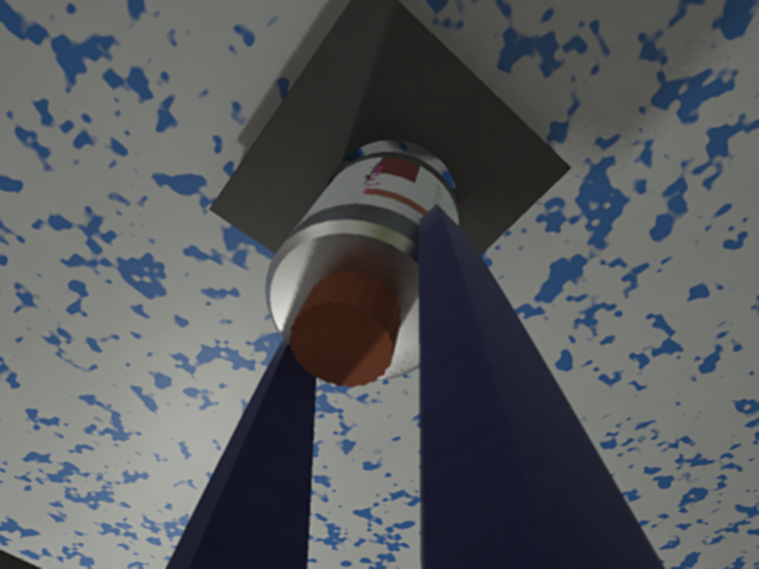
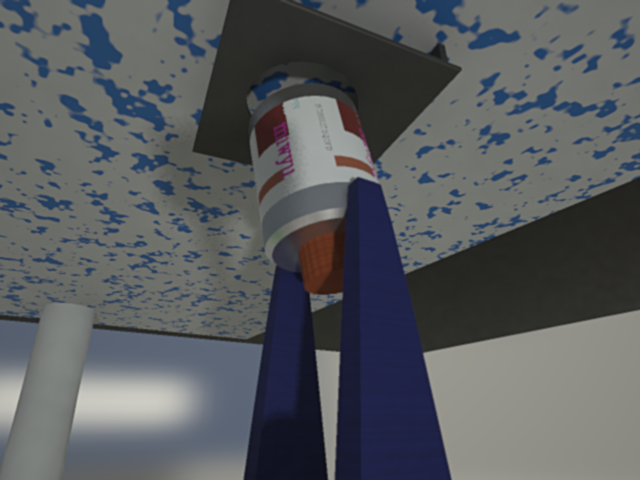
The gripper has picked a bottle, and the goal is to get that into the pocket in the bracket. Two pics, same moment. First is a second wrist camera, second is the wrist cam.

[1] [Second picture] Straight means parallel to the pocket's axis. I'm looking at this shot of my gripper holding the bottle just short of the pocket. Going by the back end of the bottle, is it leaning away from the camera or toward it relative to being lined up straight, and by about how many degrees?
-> Toward the camera, 3°
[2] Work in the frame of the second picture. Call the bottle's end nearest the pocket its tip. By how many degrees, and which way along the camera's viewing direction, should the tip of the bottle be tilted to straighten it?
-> 3° toward the camera
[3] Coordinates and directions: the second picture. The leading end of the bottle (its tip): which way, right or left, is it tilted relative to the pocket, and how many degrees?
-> Left, 9°
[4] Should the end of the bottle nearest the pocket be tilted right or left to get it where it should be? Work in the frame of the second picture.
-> right
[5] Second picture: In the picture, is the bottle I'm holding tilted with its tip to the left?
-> Yes
